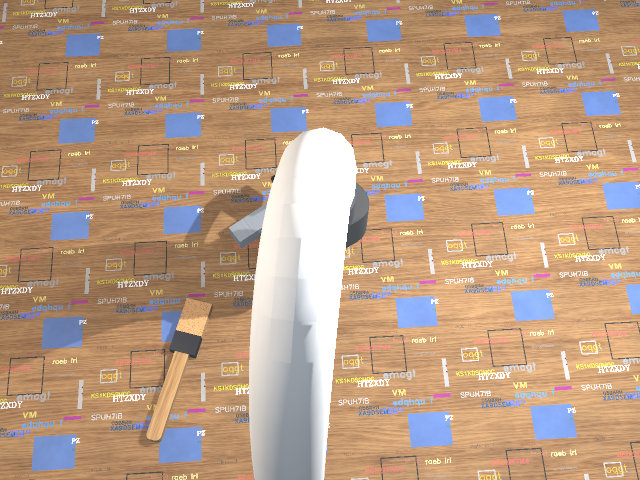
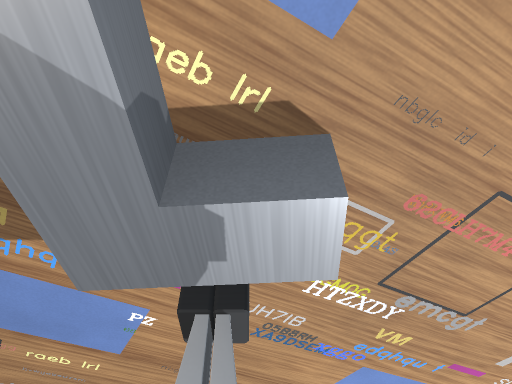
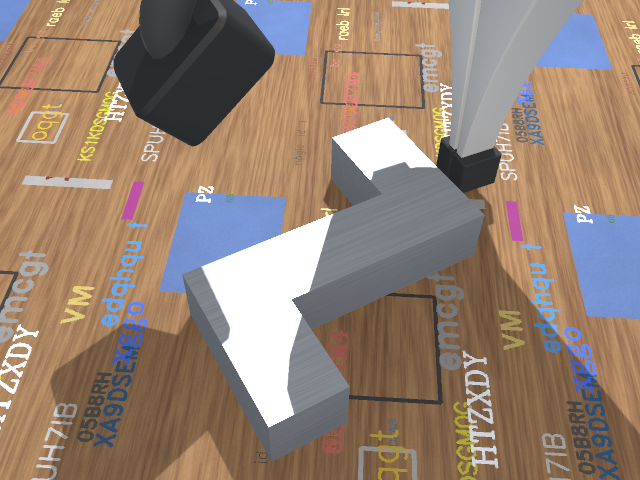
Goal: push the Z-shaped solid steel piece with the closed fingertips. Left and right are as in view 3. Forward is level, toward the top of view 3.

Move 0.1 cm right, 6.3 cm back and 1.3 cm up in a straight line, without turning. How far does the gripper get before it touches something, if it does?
About 1.8 cm
